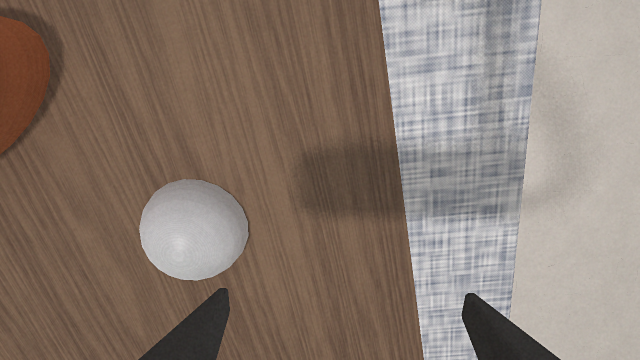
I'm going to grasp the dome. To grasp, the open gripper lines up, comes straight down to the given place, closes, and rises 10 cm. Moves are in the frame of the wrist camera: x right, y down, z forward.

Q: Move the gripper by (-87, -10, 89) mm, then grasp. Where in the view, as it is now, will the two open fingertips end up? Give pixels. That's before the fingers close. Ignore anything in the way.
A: (126, 239) and (272, 242)

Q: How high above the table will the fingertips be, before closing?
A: 12 mm

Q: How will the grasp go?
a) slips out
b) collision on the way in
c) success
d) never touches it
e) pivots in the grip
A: c

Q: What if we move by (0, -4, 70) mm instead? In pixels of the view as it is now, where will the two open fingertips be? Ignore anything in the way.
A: (258, 255) and (417, 258)

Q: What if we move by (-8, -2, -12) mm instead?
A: (198, 303) and (453, 309)
